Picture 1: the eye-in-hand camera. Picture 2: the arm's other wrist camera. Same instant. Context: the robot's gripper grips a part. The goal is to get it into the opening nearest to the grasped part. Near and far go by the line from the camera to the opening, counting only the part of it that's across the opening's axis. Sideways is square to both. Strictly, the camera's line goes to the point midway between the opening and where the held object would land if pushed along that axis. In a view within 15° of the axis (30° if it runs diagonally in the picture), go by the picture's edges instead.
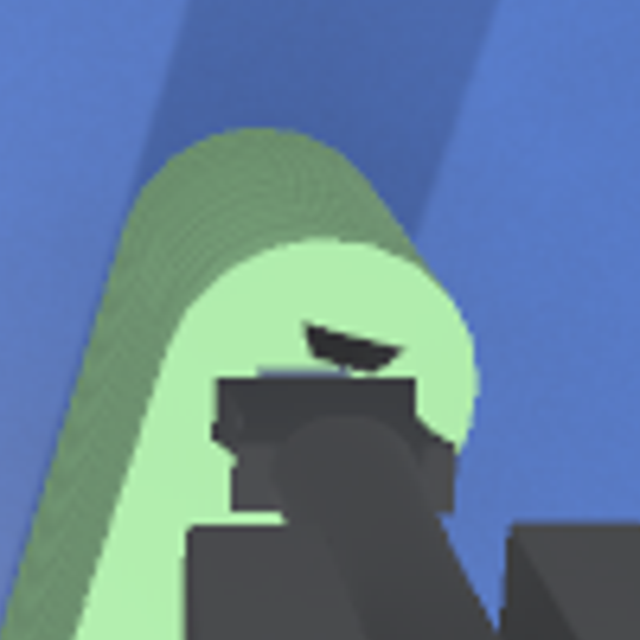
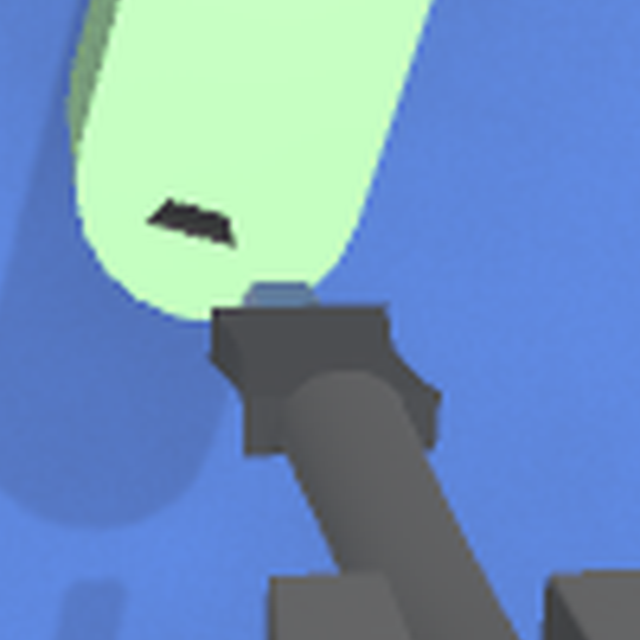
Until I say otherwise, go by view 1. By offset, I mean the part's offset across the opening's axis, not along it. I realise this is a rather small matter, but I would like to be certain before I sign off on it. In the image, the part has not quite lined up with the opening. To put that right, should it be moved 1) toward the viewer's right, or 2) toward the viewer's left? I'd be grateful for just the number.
1
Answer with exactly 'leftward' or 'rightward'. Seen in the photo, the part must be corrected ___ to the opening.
rightward
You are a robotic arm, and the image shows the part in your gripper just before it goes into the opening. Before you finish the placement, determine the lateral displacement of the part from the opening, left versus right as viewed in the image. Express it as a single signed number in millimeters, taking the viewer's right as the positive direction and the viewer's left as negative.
-3 mm
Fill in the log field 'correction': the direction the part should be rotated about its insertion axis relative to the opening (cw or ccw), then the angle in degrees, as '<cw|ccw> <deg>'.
cw 16
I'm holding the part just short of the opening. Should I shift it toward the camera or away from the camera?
I should shift it away from the camera.
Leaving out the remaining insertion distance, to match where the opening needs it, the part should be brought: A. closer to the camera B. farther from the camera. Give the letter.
B
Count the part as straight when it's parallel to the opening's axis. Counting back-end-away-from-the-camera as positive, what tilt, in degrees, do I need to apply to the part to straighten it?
6 degrees
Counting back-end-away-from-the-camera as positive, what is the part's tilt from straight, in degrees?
-6 degrees
